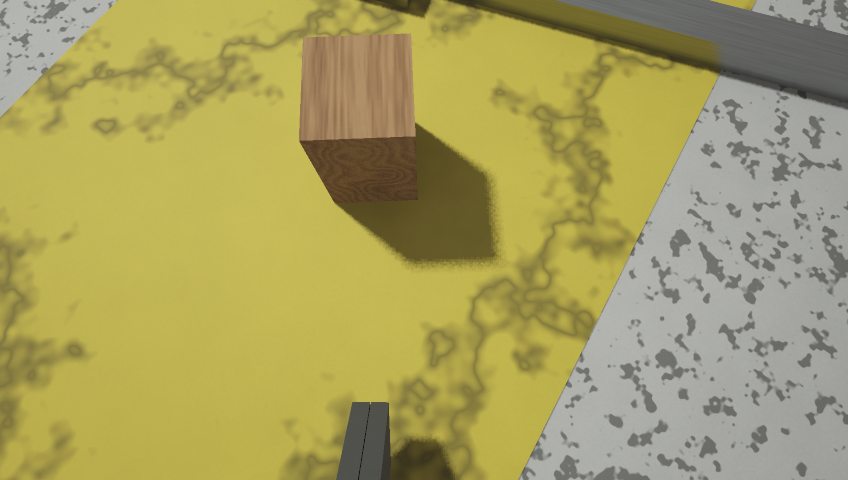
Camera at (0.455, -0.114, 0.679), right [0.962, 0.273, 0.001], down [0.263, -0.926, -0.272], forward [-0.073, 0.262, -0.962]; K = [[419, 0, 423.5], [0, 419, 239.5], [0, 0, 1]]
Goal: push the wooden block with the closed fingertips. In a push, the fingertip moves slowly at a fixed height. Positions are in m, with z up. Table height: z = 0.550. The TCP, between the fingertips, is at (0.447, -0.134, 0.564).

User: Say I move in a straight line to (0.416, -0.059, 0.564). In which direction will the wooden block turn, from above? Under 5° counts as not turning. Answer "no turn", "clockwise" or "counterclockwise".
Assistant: clockwise
